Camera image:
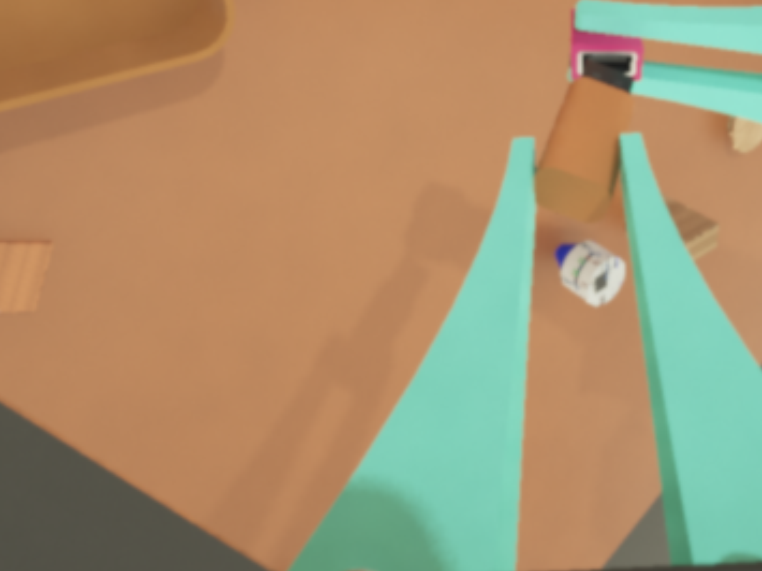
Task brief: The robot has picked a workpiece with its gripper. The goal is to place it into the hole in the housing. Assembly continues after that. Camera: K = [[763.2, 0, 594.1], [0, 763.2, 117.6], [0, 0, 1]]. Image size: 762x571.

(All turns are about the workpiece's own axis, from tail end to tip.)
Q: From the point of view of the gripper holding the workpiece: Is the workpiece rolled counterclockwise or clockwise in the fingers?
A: Clockwise
